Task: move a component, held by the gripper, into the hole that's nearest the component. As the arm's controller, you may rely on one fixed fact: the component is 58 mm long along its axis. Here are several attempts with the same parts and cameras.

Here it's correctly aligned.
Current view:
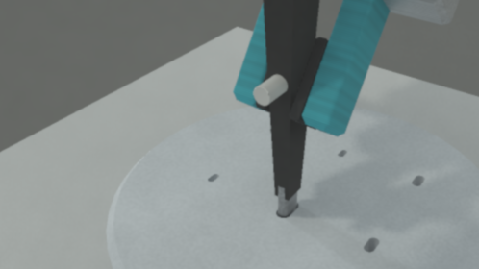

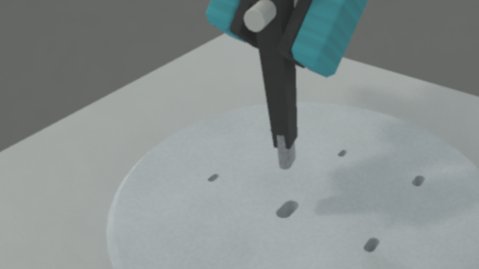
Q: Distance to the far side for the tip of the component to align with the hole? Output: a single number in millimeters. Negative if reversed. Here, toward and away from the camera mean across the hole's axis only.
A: -0.1
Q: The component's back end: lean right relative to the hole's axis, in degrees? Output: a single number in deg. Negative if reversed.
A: -5
